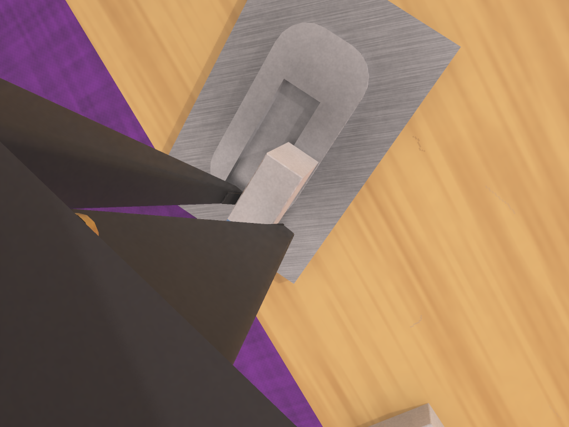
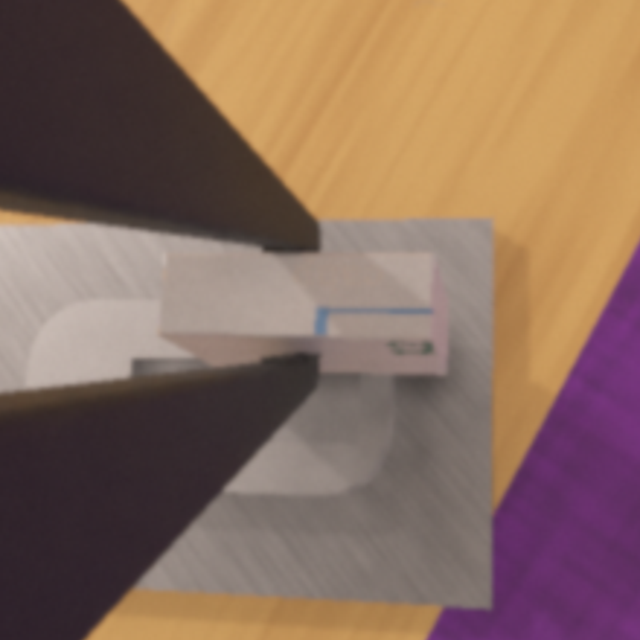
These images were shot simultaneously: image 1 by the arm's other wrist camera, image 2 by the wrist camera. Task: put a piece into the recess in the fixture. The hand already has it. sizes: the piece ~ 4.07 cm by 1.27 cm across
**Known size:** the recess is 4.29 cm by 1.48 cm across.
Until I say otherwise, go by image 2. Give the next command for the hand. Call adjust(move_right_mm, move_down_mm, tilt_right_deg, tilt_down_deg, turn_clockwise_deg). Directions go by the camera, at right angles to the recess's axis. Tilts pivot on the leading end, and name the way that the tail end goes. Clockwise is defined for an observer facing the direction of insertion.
adjust(-16.6, 10.7, 0, 0, -1)

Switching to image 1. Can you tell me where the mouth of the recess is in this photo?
(270, 143)

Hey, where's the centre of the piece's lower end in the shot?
(273, 198)

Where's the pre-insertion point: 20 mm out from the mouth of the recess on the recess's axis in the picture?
(254, 150)

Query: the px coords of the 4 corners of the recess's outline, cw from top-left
(283, 78), (320, 102), (257, 203), (224, 181)

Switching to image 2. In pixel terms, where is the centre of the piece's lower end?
(332, 337)

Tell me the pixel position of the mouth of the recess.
(241, 399)

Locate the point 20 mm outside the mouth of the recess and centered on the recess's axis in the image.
(205, 382)

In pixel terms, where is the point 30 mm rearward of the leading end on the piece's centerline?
(294, 296)

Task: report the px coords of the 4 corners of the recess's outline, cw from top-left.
(131, 357), (361, 359), (358, 444), (124, 438)

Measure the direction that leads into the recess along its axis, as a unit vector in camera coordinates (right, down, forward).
[0.17, 0.23, 0.96]

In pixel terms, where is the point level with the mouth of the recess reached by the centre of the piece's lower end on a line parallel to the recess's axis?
(333, 337)

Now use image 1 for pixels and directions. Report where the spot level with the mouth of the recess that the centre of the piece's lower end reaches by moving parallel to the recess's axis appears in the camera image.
(273, 198)

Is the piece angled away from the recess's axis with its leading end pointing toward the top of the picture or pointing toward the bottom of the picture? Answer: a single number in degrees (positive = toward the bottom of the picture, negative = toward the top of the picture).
0

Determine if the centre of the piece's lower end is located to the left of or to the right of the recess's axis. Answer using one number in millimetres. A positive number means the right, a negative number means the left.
1

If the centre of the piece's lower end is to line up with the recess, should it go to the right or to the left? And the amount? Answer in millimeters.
left, 1 mm
